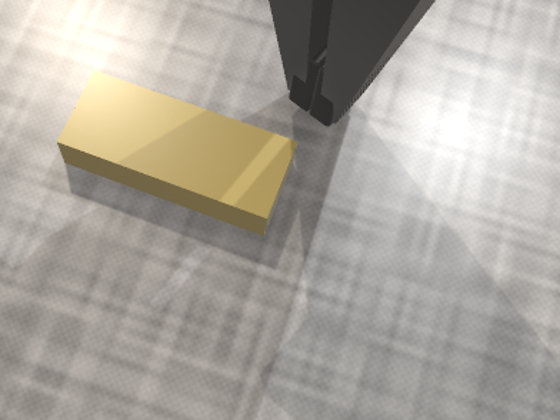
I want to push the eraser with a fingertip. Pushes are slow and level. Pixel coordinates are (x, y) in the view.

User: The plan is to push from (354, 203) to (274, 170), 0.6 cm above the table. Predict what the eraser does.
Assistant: It slides along with almost no turn.
